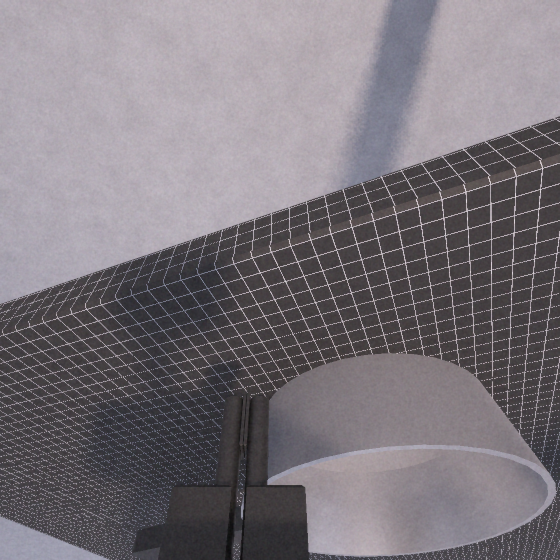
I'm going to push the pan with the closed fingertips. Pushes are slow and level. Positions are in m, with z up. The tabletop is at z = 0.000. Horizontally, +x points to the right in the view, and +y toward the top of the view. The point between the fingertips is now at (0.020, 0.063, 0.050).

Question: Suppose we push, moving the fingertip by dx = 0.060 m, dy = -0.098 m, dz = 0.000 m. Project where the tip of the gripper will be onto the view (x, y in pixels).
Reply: (370, 499)

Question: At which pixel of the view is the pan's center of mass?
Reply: (367, 453)

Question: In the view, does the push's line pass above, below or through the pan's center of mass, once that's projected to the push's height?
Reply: Through it

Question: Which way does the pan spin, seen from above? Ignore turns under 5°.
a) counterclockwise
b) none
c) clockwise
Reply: b

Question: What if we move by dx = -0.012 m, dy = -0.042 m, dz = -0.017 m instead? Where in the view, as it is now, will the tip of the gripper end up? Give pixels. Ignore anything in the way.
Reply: (229, 416)

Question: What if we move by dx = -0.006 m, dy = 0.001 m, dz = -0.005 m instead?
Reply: (232, 386)
